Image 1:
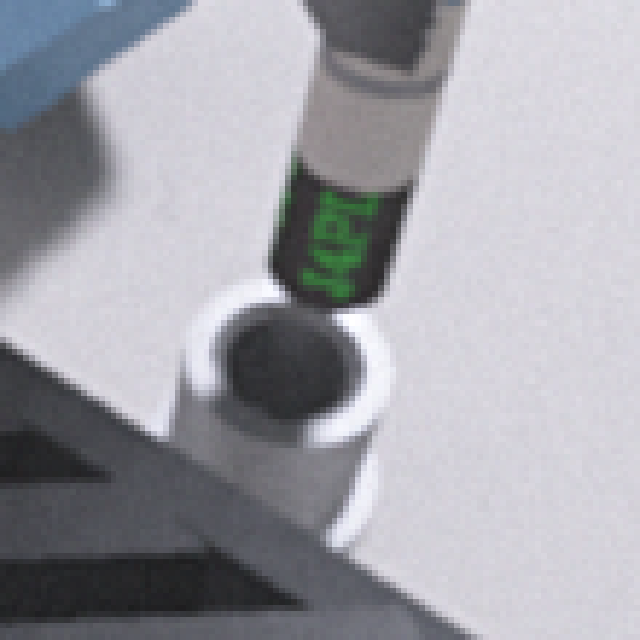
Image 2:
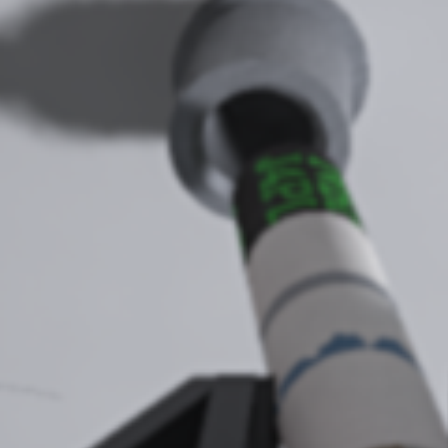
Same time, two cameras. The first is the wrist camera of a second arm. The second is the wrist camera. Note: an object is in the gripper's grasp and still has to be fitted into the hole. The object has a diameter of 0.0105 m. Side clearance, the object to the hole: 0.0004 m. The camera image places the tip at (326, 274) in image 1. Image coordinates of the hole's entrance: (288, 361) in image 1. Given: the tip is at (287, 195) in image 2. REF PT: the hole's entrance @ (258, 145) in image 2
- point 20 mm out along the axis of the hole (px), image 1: (327, 221)
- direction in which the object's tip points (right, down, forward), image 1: [-0.04, 0.73, 0.69]
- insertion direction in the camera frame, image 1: [0.01, 0.59, 0.80]
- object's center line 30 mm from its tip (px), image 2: (346, 383)
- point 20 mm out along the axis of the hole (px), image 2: (242, 251)
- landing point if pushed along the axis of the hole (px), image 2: (292, 150)
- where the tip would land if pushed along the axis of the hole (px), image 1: (308, 337)
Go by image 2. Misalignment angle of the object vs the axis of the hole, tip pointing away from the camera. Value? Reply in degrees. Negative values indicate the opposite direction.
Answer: 4
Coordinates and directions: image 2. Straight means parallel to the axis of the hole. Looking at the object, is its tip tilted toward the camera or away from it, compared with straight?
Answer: away
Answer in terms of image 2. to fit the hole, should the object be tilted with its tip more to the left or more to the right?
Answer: right
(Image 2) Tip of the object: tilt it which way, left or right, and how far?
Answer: 10° to the right
